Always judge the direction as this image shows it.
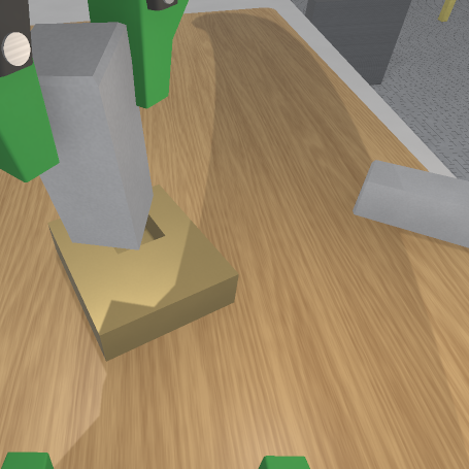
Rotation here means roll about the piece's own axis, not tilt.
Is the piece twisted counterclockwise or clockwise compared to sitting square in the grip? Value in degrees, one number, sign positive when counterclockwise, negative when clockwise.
27
